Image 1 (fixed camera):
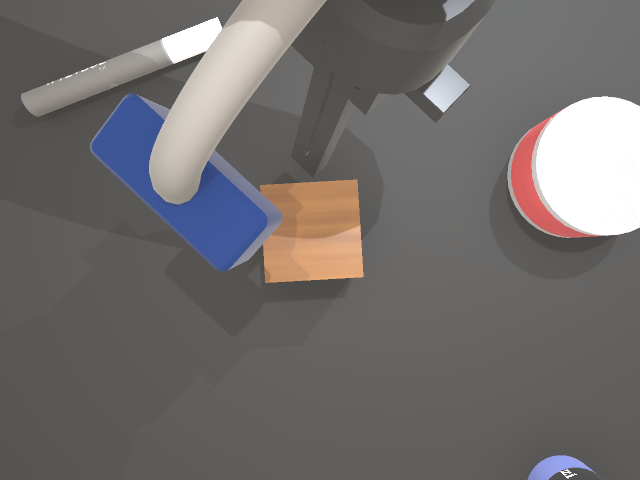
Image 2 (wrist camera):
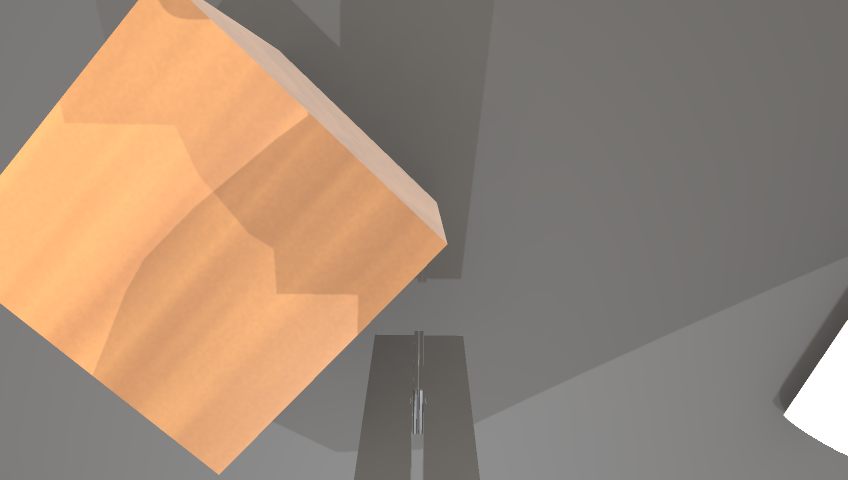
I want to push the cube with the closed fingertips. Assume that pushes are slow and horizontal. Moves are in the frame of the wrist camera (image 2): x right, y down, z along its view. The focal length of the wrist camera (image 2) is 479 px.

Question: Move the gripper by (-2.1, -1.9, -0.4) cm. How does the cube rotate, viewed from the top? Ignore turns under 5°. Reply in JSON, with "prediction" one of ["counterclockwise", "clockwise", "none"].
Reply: {"prediction": "none"}

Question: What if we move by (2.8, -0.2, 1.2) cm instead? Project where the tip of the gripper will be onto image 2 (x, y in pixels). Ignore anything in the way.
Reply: (526, 334)

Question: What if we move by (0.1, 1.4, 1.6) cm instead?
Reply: (424, 390)

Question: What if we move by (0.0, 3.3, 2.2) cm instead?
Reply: (419, 452)

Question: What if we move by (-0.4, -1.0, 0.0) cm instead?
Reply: (401, 310)

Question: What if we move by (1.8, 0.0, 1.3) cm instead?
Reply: (488, 340)
